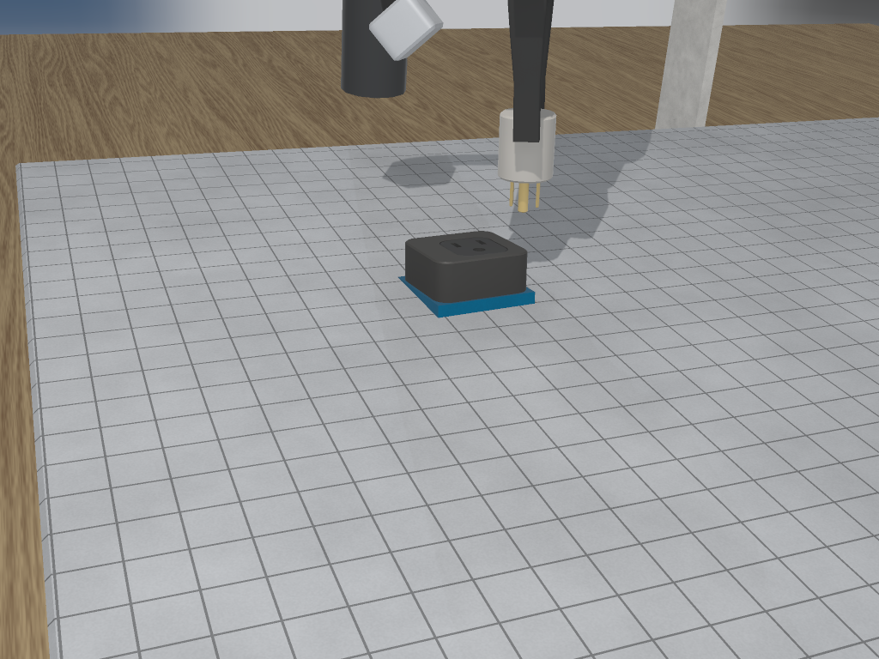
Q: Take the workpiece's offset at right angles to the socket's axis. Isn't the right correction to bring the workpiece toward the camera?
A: Yes
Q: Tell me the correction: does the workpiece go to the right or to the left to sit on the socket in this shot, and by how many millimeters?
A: To the left, 23.1 millimeters
